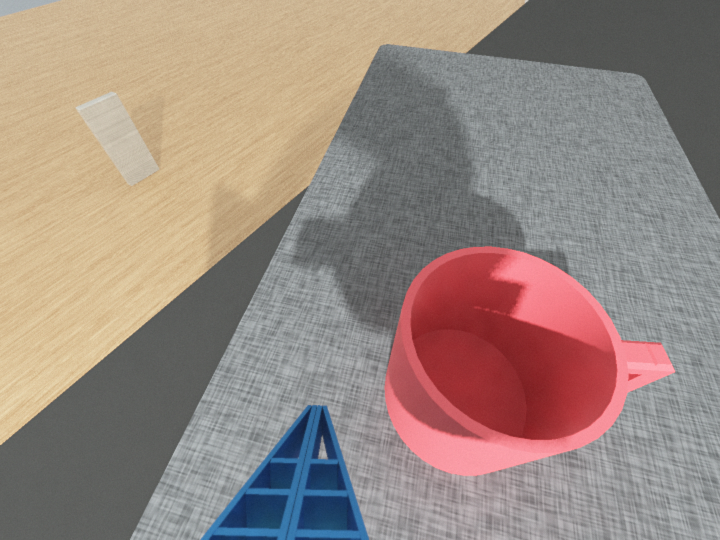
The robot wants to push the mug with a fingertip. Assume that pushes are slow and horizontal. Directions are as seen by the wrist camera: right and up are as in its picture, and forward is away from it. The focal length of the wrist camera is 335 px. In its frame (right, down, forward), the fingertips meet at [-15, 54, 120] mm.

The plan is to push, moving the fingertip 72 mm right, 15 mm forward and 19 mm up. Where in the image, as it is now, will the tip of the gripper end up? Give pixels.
[500, 356]

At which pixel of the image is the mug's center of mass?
[485, 373]

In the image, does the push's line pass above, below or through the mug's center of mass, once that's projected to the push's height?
Through it

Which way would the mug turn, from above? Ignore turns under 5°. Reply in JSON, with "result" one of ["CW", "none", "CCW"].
{"result": "none"}
